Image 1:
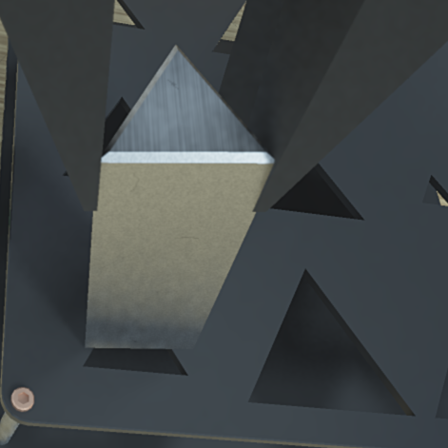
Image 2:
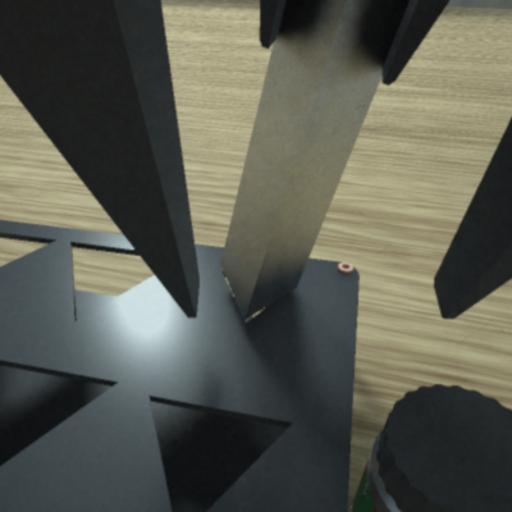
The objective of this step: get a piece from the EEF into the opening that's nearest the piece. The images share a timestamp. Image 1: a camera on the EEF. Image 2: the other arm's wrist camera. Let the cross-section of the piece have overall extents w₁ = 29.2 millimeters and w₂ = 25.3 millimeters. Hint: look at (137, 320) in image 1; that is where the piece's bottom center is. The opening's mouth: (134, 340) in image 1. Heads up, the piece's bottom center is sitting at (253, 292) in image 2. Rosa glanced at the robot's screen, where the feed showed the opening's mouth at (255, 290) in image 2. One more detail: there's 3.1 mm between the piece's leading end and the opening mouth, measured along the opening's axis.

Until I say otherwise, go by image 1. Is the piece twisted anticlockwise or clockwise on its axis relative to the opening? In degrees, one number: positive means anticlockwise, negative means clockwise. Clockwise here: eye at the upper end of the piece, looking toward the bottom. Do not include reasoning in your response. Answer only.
0
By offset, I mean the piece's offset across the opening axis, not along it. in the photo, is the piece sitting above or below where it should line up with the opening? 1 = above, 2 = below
1
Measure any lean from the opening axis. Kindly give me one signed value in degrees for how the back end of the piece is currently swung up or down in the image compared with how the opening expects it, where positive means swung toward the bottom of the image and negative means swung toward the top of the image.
+2°
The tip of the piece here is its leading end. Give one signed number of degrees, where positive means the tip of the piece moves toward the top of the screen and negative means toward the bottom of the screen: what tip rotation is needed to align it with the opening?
-2
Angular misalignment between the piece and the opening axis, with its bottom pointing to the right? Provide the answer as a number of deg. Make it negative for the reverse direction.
13
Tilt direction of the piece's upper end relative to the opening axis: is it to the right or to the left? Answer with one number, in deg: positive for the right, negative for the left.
-13
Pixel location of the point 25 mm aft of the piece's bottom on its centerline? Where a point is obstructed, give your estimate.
(145, 284)
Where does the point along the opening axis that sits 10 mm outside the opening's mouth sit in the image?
(145, 327)
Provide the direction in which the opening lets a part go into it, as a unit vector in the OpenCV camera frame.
[-0.19, 0.53, 0.83]
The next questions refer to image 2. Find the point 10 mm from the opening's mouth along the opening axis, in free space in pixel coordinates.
(256, 268)
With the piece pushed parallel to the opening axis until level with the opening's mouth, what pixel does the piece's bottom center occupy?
(253, 298)
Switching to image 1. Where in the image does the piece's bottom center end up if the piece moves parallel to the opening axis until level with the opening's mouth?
(133, 324)
